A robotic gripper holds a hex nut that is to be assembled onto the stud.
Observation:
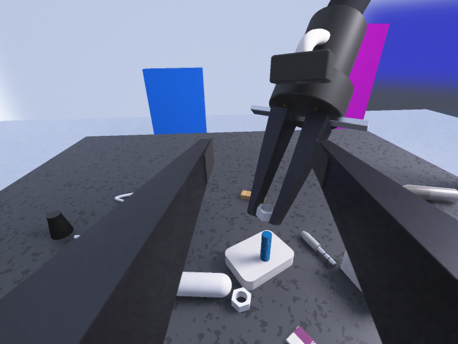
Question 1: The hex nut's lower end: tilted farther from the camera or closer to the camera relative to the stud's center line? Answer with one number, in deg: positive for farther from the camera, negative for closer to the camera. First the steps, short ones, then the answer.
Lower end at (265, 216)
10 mm back along its center line: (267, 208)
If it were straight, that would be at (265, 208)
The difference has a component of 0.5 px farther from the camera
At about 0.56 px/mm, that's 0.5 / 0.56 = 0.9 mm
Its upper end leans asin(0.9 / 10) = 5° that way, so its lower end points closer to the camera
Answer: -5
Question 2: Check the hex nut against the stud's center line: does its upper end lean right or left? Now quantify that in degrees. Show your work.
Lower end at (265, 216)
10 mm back along its center line: (267, 208)
If it were straight, that would be at (265, 208)
The difference has a component of 1.1 px right
At about 0.92 px/mm, that's 1.1 / 0.92 = 1.2 mm
Its upper end leans asin(1.2 / 10) = 7° that way, so its lower end points left
Answer: 7 degrees right
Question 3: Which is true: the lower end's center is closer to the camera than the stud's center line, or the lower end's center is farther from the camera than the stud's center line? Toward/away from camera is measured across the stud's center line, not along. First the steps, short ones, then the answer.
Lower end at (265, 216), stud at (266, 234)
Gap along the axis ≈ 22.2 mm
Pushed straight on, it lands at (264, 231)
Its miss has a component of 2.6 px farther from the camera
Scale that way ≈ 0.61 px/mm
Offset = 2.6 / 0.61 = 4.3 mm
Answer: farther
